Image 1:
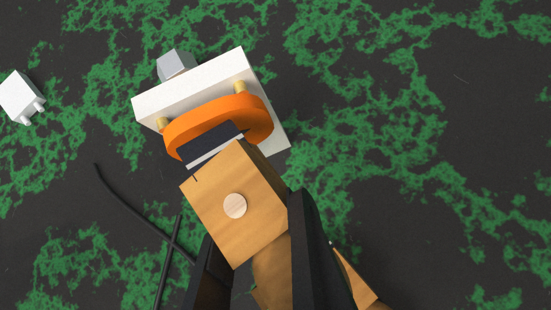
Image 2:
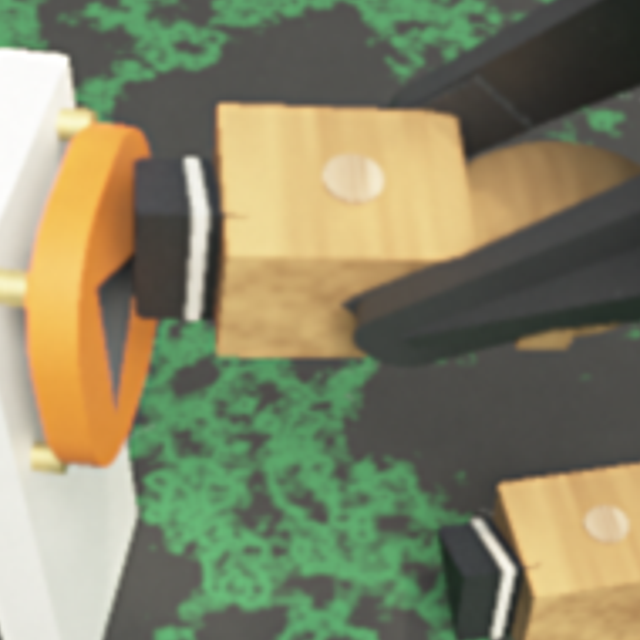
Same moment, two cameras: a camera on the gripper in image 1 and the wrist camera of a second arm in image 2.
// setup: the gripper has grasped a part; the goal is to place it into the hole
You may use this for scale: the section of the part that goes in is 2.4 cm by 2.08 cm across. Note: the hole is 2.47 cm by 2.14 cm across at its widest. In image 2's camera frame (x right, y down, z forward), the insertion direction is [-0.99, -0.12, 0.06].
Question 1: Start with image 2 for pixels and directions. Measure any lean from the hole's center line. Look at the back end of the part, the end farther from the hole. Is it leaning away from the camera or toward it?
Away
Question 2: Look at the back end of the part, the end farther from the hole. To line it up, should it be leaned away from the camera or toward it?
Toward it
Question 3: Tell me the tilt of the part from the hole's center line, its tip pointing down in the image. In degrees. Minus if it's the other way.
5.7
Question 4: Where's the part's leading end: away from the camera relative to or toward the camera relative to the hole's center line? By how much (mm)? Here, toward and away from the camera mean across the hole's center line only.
Toward, 14 mm
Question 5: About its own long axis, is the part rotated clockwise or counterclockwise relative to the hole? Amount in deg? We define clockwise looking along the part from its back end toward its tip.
Counterclockwise, 7.9°
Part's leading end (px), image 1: (203, 140)
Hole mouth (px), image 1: (219, 142)
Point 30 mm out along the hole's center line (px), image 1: (241, 203)
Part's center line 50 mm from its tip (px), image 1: (279, 247)
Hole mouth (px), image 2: (118, 316)
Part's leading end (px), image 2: (134, 230)
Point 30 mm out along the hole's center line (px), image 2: (311, 338)
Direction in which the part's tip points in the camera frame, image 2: [-0.98, 0.01, -0.17]
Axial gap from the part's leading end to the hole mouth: 4 mm
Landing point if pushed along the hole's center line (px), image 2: (104, 227)
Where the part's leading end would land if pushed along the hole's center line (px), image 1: (200, 130)
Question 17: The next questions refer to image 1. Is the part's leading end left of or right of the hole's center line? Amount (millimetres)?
Left, 6 mm
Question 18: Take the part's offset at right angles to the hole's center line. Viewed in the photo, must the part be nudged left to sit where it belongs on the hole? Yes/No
No
